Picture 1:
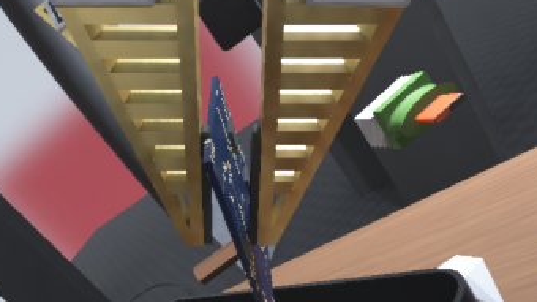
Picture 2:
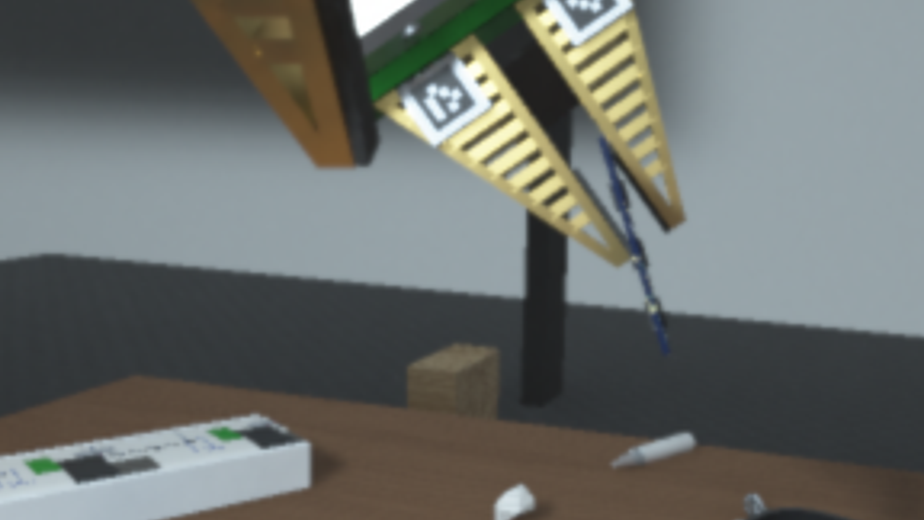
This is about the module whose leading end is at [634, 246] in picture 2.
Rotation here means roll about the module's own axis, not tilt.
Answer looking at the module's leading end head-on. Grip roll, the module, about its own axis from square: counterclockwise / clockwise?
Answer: Clockwise
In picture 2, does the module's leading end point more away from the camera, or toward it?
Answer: Toward
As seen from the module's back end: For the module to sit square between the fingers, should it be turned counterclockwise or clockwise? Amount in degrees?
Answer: Clockwise, 18°
